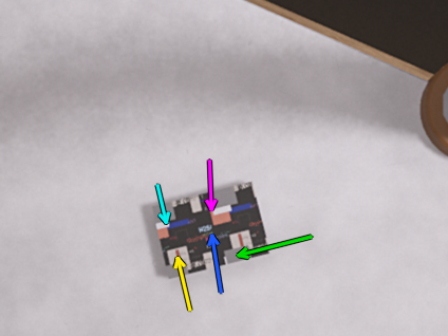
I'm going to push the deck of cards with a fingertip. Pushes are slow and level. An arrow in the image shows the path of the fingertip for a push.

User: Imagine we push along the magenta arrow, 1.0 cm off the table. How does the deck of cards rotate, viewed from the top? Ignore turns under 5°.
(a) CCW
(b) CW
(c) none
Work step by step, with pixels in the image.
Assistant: The push goes from (209, 160) to (211, 209).
In the image, it goes mostly down.
The center of mass is at (211, 229).
The push's line passes through the center of mass.
Pushing down, through the center of mass, slides it with almost no turn.
Answer: c
